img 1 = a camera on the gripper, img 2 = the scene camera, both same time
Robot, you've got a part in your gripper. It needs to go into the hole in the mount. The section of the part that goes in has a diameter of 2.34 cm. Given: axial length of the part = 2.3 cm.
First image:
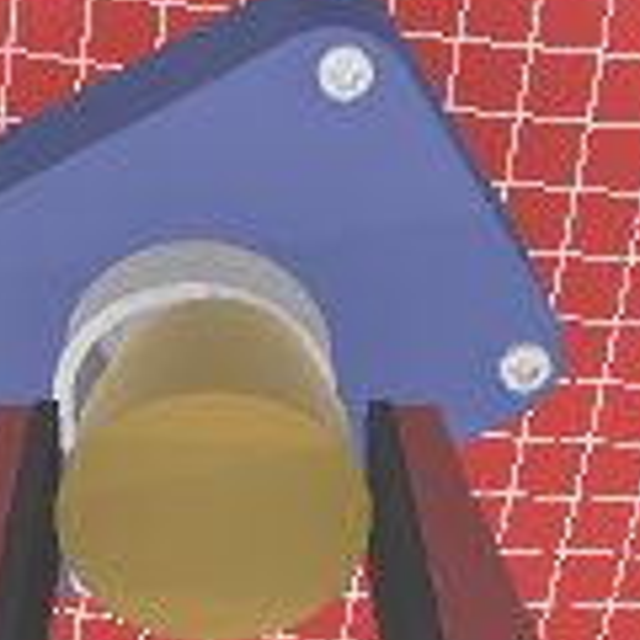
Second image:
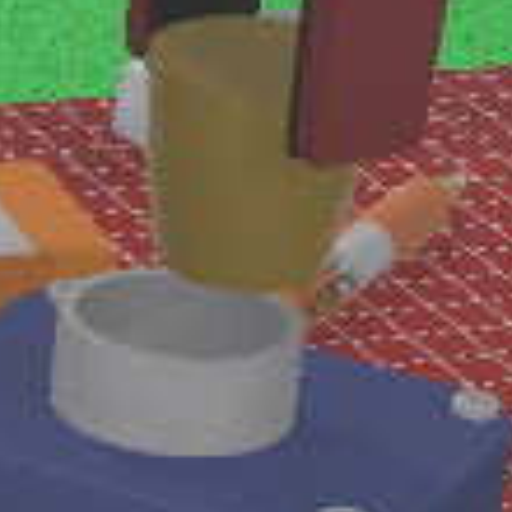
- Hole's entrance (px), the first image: [194, 408]
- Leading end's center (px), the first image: [213, 387]
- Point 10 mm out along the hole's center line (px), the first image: [190, 457]
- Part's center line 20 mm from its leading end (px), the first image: [213, 501]
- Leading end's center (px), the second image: [241, 257]
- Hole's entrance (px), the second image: [181, 315]
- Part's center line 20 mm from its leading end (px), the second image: [260, 86]
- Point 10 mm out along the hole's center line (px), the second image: [191, 230]
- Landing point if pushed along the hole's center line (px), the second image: [235, 314]
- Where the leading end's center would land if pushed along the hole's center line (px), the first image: [214, 356]
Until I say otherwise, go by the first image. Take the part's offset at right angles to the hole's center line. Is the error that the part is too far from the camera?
No
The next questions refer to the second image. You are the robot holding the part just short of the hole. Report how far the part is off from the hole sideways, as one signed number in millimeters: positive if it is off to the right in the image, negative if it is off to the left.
+5.8 mm
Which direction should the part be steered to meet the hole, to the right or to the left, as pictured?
It should be steered to the left.
